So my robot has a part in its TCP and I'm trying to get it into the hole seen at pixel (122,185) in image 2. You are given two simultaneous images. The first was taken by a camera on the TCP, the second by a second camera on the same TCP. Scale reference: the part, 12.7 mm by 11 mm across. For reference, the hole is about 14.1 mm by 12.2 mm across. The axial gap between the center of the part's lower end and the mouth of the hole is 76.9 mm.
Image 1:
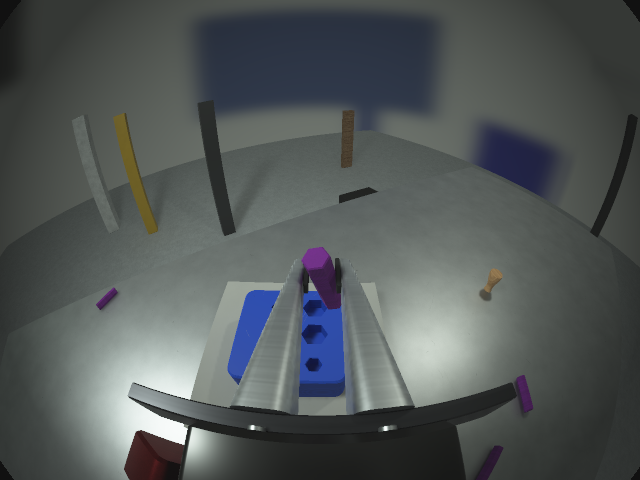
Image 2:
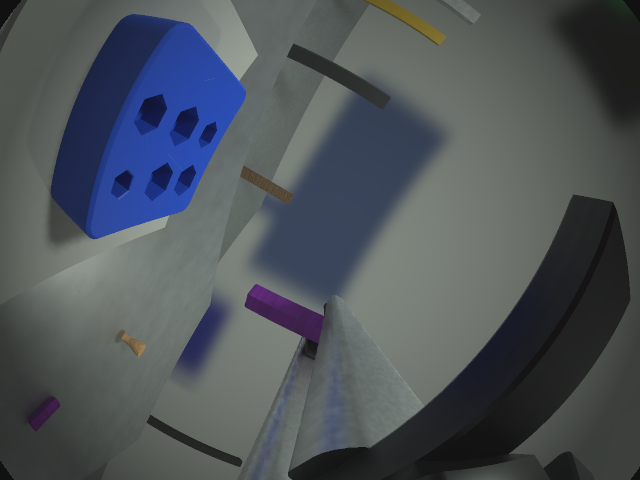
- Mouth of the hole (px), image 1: [313, 364]
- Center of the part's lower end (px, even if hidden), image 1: [333, 300]
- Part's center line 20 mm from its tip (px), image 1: [327, 285]
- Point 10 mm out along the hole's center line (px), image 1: [313, 359]
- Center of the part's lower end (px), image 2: [251, 295]
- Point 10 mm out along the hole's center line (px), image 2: [136, 194]
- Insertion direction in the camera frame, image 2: [-0.85, -0.50, -0.15]
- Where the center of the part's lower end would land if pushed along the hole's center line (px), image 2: [122, 209]
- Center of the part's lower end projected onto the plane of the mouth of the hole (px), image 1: [330, 358]

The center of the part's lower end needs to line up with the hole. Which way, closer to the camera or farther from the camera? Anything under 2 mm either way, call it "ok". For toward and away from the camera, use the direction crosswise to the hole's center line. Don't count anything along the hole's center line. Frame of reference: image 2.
Closer

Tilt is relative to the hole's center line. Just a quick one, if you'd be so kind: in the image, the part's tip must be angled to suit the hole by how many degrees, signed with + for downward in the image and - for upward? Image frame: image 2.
-2.5°

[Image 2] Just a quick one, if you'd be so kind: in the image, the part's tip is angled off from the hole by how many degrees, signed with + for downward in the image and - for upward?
+2.5°

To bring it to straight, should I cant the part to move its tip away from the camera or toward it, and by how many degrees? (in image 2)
Tip toward the camera, 20.1°

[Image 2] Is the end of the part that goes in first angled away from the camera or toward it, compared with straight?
away

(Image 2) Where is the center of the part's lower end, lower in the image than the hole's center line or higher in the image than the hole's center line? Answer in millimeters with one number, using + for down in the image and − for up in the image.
9.2

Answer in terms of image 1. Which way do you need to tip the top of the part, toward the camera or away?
away

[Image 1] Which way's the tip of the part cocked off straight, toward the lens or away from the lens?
Away

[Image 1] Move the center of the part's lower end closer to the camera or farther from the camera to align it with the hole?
Closer
